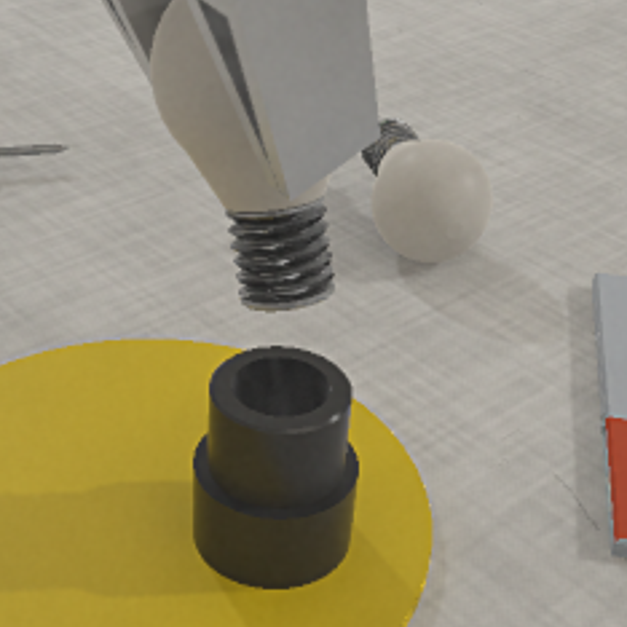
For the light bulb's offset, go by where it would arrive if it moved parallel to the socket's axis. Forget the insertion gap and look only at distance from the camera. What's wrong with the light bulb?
Too close to the camera.
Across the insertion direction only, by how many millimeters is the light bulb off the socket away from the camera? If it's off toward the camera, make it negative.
-1.0 mm
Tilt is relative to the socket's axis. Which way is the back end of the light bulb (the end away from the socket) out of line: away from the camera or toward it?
Away from the camera
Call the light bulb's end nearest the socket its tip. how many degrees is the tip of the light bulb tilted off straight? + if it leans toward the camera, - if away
+15°
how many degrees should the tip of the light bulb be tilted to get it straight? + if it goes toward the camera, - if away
-15°
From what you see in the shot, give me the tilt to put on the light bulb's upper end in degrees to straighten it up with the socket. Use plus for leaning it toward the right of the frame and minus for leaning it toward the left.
11°
